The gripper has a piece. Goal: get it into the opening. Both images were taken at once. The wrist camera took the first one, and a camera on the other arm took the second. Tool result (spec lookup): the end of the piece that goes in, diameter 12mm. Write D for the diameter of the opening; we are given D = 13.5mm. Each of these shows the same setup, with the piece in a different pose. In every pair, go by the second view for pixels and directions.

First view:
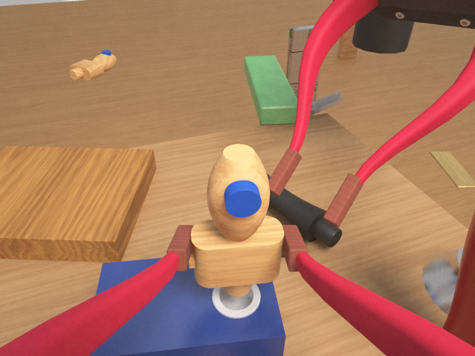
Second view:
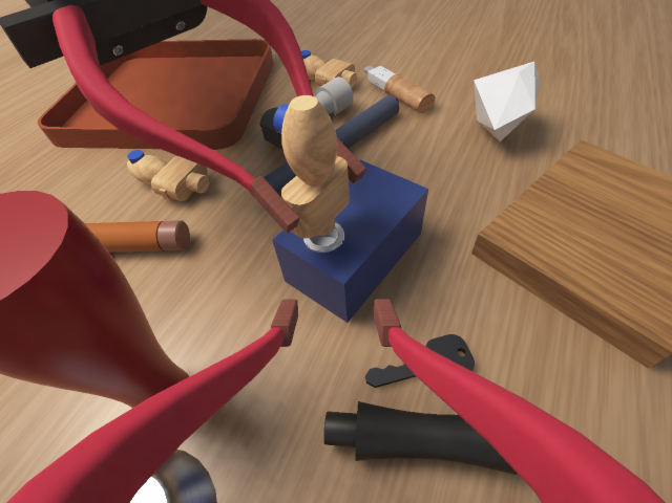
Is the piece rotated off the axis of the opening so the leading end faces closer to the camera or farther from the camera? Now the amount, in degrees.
0°

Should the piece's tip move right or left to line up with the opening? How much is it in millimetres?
right, 0.1 mm

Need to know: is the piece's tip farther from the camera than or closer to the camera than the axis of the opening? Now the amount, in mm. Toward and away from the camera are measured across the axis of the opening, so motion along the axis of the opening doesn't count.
closer, 0.2 mm

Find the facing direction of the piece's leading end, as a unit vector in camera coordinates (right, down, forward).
[0.07, 0.61, 0.79]

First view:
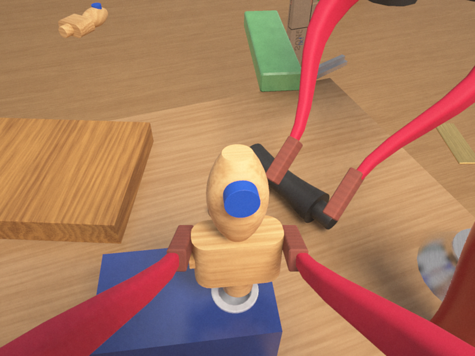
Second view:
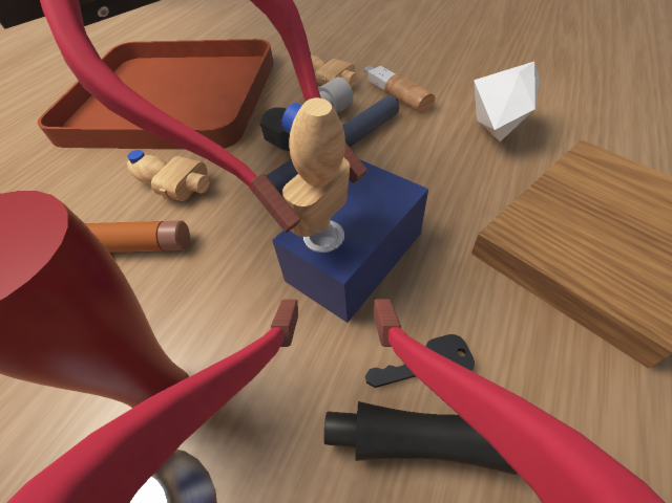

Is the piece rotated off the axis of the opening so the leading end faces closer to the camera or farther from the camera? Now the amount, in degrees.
farther, 6°

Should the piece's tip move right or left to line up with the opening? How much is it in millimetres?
right, 2.2 mm

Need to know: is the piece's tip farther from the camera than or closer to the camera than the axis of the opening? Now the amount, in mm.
farther, 1.2 mm

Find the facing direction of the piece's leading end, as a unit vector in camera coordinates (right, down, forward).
[-0.04, 0.54, 0.84]
